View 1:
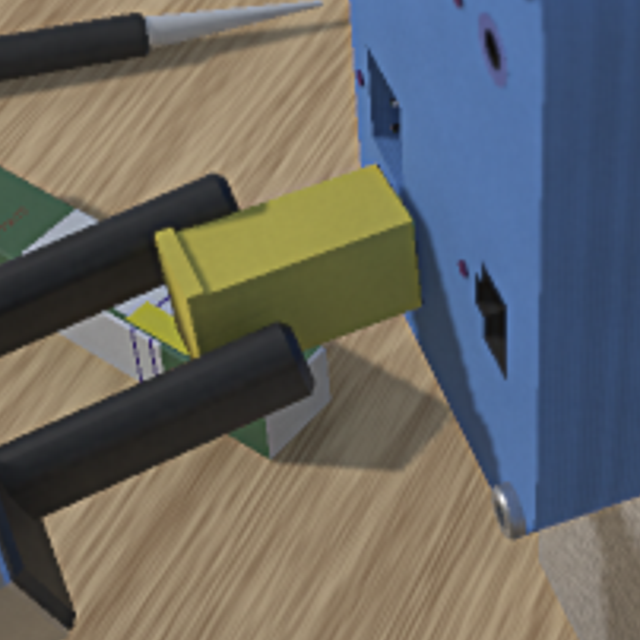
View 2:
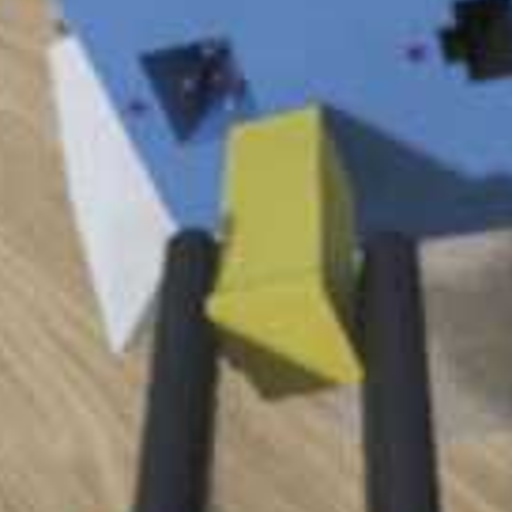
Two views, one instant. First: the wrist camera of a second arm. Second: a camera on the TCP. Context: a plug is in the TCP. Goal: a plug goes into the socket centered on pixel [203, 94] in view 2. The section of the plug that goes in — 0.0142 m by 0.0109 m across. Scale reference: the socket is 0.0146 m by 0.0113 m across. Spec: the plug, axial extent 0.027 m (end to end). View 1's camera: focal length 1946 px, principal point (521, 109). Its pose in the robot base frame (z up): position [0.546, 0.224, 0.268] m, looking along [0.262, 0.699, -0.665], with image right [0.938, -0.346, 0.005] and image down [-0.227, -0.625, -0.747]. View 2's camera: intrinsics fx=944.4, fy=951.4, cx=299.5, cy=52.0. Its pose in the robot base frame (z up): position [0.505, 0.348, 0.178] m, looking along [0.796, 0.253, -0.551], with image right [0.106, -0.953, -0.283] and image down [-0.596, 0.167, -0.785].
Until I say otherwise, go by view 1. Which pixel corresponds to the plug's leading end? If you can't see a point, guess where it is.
(400, 234)

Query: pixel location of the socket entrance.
(385, 121)

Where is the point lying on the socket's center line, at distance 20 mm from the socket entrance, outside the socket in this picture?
(220, 166)

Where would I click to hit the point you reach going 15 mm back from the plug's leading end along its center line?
(281, 277)

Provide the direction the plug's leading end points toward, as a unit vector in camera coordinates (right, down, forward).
[0.90, -0.31, 0.31]

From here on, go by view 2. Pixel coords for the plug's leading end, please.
(292, 157)

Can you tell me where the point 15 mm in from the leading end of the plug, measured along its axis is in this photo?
(291, 253)

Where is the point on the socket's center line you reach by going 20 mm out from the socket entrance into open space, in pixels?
(173, 218)

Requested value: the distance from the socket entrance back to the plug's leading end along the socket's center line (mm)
1.4 mm

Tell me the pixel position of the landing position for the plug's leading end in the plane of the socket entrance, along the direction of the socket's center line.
(293, 149)

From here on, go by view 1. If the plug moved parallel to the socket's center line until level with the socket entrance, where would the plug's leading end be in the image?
(412, 231)

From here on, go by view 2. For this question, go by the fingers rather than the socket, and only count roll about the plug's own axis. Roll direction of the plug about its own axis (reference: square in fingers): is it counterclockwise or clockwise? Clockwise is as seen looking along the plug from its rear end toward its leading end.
Counterclockwise

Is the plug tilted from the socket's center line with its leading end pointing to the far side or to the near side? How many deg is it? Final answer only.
0°

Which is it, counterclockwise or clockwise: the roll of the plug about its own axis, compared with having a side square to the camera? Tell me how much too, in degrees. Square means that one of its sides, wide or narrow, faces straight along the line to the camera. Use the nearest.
Counterclockwise, 19°

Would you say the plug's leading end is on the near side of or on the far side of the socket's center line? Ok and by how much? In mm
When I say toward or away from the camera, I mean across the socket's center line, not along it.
Far side, 6.3 mm

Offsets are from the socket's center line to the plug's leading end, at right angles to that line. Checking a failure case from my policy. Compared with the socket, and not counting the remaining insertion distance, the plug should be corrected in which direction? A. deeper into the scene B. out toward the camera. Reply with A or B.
B

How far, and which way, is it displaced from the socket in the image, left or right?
11.9 mm right

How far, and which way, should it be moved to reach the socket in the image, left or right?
11.9 mm left

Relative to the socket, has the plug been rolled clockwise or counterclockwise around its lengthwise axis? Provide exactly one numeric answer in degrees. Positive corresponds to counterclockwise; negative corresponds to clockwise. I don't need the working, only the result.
2

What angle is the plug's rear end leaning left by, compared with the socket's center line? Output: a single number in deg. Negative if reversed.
-4

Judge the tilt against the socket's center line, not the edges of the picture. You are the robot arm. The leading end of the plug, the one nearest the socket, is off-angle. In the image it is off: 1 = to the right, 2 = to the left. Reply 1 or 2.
2
